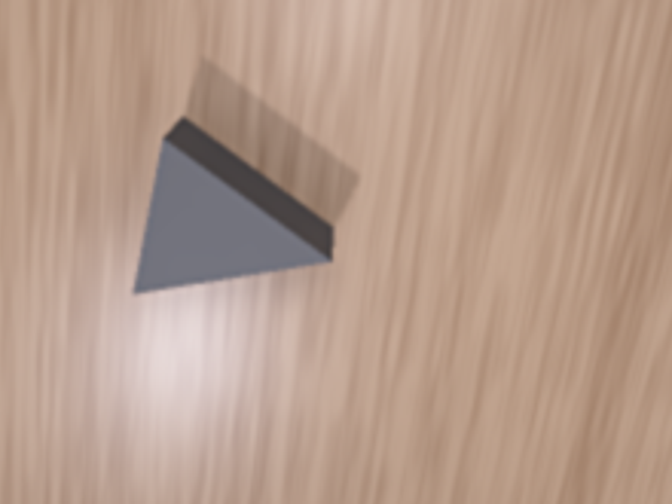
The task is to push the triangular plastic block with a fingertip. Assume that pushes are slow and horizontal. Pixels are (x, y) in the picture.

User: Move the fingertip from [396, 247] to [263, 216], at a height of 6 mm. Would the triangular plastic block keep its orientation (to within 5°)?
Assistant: Yes.
